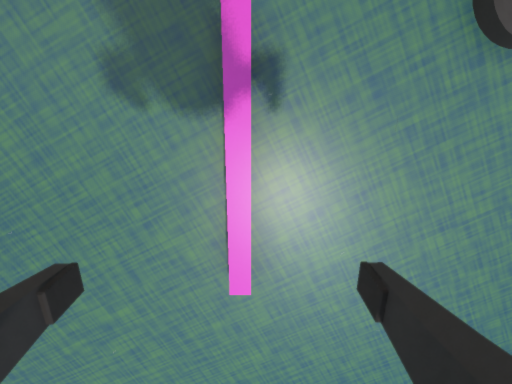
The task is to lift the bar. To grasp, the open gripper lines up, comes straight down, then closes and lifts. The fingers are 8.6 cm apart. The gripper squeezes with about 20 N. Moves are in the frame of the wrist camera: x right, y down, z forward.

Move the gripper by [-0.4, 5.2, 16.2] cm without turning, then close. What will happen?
It's held firmly, and lifts cleanly.

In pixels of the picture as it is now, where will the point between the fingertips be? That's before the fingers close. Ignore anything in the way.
[239, 276]

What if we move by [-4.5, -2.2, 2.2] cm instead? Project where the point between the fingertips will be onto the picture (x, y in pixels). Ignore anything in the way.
[113, 201]

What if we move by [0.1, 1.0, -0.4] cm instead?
[223, 315]
